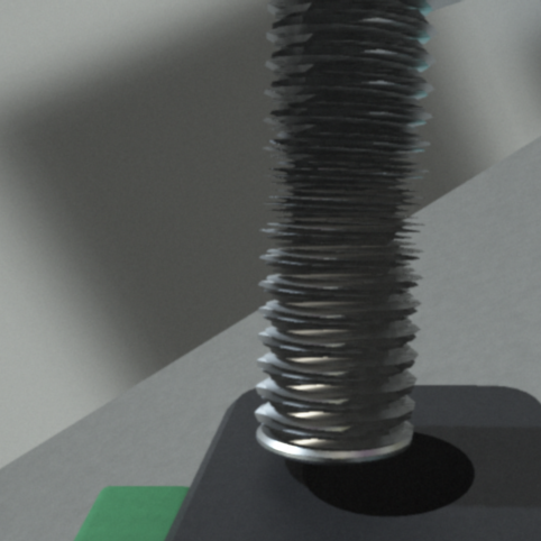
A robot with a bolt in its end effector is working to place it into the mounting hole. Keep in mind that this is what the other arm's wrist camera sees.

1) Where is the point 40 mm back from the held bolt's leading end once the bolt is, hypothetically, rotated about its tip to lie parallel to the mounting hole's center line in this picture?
(328, 12)
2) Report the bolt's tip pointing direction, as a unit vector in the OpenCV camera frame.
[-0.05, 0.99, 0.13]
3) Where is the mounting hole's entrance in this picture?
(388, 468)
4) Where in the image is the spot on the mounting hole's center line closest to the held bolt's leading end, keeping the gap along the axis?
(388, 450)
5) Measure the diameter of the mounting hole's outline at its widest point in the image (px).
173 px
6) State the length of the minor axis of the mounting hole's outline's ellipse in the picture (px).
87 px
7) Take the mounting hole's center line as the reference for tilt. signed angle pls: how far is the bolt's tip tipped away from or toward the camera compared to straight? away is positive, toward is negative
-10°
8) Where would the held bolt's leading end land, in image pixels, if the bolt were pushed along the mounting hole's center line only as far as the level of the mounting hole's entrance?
(334, 458)
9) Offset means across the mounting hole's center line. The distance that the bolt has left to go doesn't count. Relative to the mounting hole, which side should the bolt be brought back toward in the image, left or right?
Right
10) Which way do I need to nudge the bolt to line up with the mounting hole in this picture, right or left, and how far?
Right, 5.3 mm
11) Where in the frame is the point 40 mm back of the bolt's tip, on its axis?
(352, 24)
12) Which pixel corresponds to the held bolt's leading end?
(334, 440)
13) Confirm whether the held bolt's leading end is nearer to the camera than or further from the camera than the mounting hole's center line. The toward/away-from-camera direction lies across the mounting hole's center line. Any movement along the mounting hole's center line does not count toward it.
Further
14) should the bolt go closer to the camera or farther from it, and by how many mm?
closer to the camera, 2.2 mm
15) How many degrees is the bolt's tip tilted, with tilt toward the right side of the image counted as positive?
-3°
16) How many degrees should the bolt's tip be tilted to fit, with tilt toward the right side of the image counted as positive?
3°
